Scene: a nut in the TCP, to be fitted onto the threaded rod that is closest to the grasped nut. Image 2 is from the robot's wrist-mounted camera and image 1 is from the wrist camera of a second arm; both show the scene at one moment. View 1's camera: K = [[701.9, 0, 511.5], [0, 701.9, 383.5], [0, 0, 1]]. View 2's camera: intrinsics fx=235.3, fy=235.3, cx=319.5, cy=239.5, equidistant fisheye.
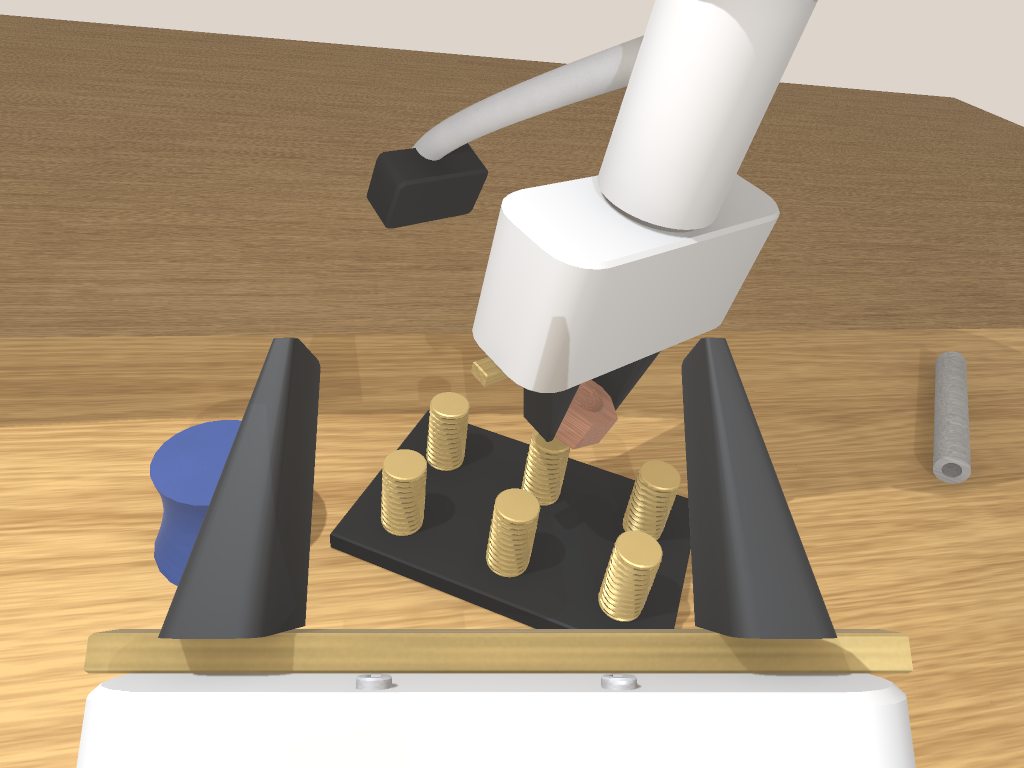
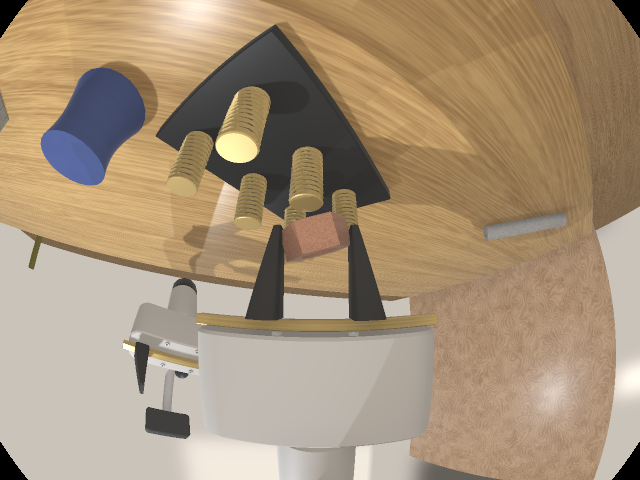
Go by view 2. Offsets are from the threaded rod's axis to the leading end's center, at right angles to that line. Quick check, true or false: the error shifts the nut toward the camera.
False

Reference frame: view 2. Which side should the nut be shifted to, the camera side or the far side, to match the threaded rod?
The camera side, 3 mm.

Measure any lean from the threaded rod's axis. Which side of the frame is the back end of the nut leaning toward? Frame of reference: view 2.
Right

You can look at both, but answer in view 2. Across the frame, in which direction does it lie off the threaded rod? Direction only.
right

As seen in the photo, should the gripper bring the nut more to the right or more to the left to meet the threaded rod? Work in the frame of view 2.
It should bring it more to the left.

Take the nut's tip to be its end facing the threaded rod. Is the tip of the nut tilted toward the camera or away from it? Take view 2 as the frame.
toward
